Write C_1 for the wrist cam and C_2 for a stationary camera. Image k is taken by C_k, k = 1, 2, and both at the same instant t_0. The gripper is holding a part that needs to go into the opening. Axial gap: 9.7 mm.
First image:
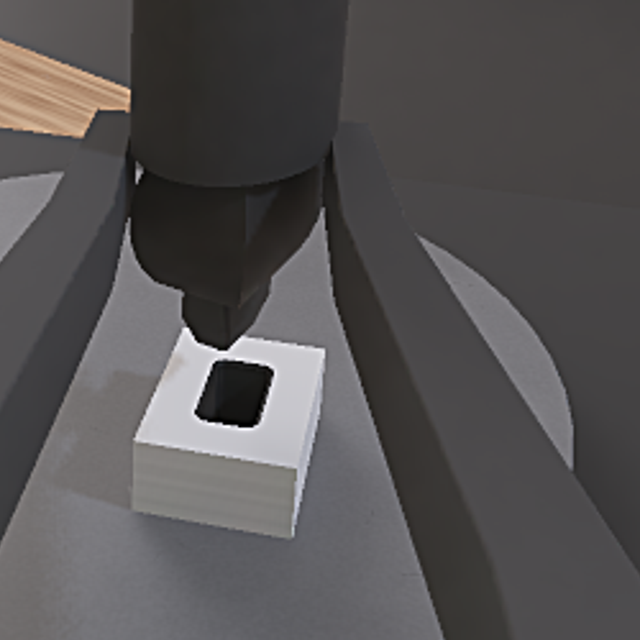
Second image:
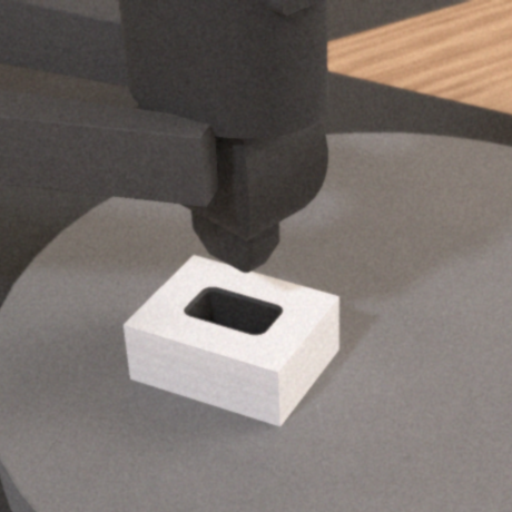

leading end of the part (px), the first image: [225, 331]
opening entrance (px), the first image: [235, 392]
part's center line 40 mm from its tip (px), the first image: [239, 64]
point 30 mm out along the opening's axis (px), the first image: [246, 203]
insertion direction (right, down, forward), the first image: [-0.05, 0.94, 0.34]
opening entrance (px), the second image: [233, 310]
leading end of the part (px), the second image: [237, 256]
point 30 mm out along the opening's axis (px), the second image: [223, 152]
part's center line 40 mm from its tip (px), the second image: [223, 26]
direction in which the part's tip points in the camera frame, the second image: [-0.06, 0.79, 0.62]
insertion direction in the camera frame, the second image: [-0.06, 0.79, 0.62]
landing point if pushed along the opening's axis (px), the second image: [240, 304]
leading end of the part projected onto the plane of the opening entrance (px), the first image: [222, 389]
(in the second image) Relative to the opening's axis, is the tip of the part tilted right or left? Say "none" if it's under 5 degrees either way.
none
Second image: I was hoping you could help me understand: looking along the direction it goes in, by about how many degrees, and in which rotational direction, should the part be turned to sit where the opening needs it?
17° counterclockwise
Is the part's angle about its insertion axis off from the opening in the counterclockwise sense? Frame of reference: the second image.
No.
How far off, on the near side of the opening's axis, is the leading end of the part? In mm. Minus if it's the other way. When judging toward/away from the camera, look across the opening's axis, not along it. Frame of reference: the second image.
-2
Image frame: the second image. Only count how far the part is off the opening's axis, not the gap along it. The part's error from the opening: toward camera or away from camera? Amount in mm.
Away from camera, 2 mm.
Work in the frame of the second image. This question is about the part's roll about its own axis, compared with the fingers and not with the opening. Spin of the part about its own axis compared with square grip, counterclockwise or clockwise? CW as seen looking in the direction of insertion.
clockwise
